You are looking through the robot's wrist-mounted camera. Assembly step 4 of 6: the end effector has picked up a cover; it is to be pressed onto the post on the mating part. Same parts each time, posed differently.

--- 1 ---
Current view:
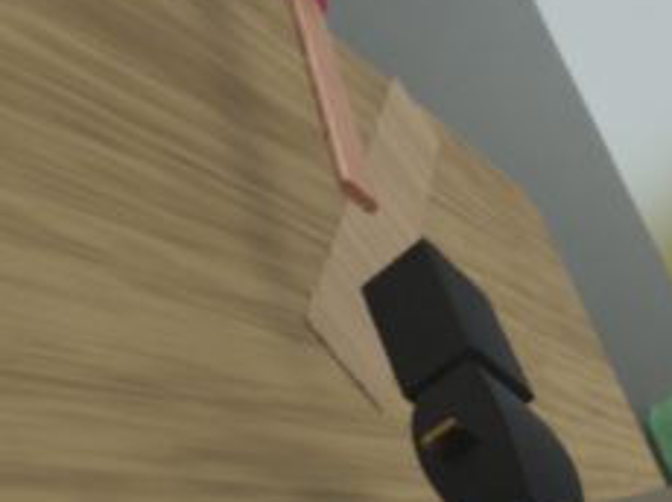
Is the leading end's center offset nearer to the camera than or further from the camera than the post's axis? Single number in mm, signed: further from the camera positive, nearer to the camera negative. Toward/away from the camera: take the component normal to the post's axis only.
+1
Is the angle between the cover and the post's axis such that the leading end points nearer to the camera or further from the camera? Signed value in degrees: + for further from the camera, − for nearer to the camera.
+3
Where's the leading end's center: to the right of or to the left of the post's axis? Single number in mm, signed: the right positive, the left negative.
+5
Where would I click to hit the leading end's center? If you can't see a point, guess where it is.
(425, 291)

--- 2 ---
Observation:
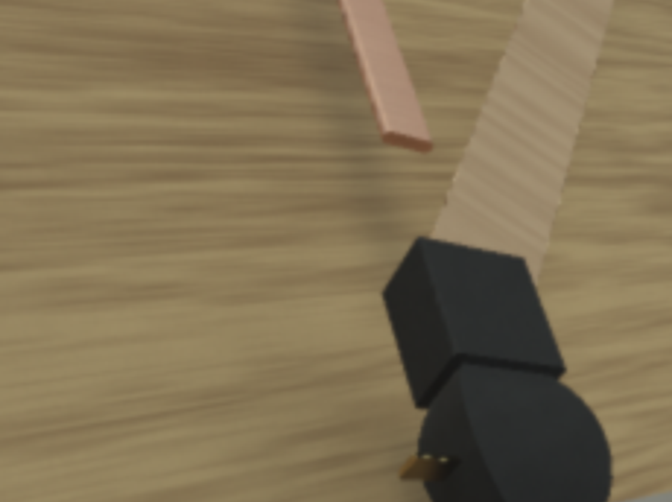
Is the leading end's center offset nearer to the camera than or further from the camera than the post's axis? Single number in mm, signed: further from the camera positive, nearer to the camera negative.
0
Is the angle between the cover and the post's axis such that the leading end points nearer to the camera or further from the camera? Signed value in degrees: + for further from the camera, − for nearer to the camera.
0
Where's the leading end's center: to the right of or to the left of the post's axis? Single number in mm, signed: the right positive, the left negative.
0
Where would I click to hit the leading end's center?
(452, 275)

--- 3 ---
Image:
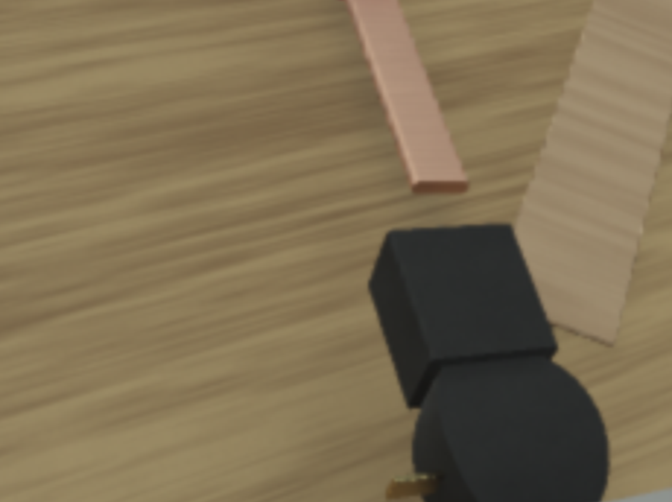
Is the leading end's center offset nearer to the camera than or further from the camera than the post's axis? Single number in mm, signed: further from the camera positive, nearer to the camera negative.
-2
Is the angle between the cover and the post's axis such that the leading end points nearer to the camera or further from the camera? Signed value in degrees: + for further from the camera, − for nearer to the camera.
-8
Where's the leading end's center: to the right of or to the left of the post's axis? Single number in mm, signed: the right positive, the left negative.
-3
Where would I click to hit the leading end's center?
(437, 254)

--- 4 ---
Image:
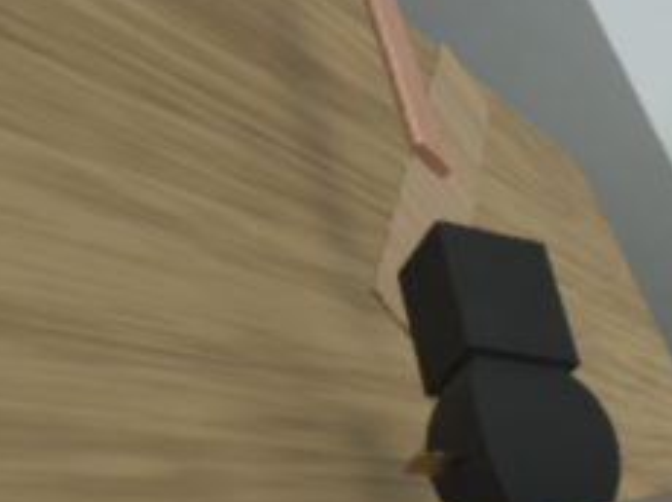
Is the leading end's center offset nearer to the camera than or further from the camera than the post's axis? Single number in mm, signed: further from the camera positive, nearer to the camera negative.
-2
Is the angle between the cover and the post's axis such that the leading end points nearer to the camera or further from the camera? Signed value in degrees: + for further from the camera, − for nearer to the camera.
-2
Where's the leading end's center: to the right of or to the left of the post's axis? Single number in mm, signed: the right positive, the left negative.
+1
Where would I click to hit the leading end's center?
(470, 258)

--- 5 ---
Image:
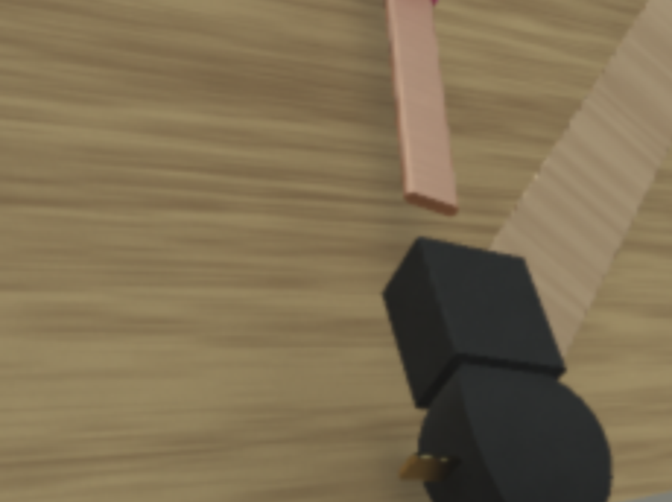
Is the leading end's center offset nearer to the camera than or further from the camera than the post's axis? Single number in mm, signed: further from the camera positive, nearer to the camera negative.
+1
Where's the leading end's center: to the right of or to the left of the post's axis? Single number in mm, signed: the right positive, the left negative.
+2
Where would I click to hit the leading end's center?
(452, 275)

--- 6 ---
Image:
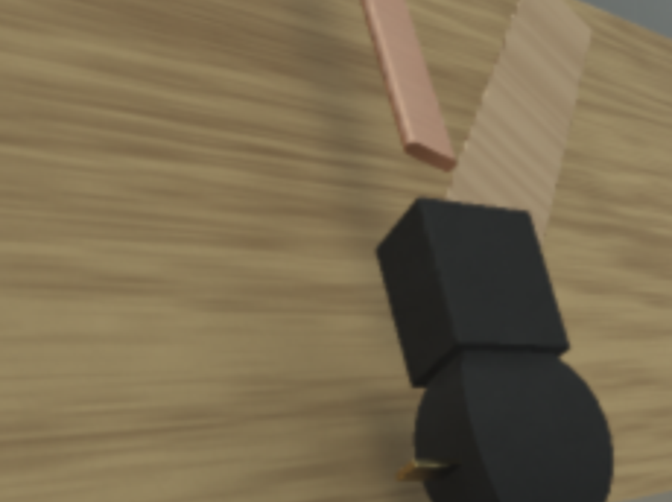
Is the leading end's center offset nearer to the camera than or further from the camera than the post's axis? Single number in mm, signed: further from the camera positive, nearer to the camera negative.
0
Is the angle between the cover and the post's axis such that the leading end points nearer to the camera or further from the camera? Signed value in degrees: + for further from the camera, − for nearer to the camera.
-11
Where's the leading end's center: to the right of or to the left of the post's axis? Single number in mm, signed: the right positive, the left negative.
0
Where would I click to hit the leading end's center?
(452, 229)

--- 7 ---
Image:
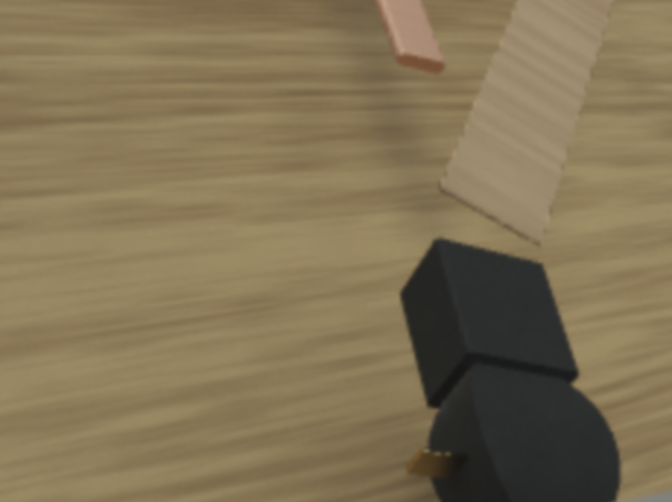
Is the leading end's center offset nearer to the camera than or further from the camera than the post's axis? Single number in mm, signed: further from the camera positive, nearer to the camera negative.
-3
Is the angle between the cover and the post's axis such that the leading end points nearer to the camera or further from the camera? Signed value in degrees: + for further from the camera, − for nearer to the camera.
+2
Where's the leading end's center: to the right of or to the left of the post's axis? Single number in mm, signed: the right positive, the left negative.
-3
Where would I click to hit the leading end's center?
(470, 278)

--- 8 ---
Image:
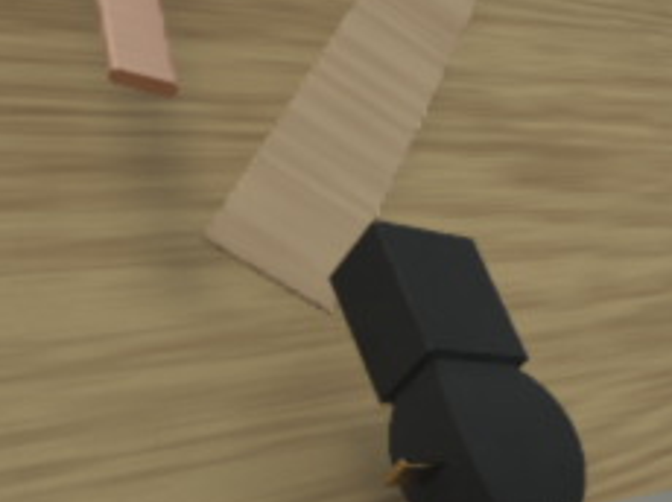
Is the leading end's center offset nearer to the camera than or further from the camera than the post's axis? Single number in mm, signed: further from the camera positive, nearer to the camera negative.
+16
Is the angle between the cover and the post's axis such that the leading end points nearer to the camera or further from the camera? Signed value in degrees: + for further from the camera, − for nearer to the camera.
-7
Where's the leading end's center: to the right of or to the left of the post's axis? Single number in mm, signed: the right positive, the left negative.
+23
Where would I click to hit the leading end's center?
(400, 257)
